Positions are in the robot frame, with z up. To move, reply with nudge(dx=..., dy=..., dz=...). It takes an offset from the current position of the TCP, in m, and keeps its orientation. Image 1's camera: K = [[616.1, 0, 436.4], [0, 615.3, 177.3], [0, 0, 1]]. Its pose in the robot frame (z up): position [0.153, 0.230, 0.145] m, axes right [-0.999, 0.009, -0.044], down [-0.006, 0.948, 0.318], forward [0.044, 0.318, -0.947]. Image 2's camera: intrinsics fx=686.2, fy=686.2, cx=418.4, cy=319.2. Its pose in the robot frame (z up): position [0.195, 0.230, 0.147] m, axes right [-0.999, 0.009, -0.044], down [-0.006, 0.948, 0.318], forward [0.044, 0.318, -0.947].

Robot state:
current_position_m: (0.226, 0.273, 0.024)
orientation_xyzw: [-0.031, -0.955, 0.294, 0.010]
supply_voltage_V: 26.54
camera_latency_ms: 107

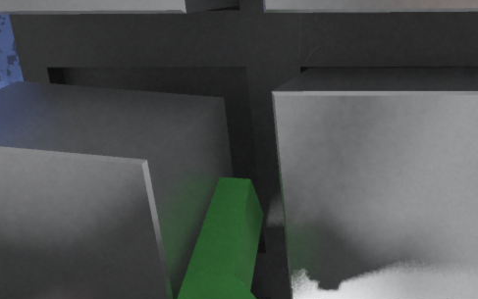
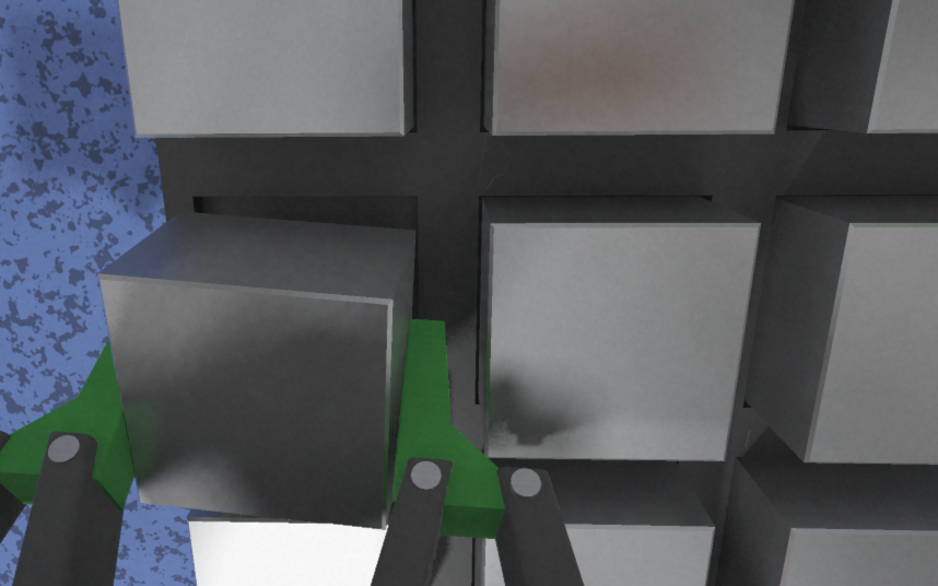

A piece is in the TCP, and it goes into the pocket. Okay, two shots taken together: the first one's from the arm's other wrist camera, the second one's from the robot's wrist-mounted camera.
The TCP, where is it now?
(0.226, 0.273, 0.024)
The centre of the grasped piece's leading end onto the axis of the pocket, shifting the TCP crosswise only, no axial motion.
nudge(dx=0.000, dy=-0.001, dz=0.000)
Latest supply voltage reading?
26.54 V
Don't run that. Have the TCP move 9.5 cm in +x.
nudge(dx=0.095, dy=0.000, dz=0.000)
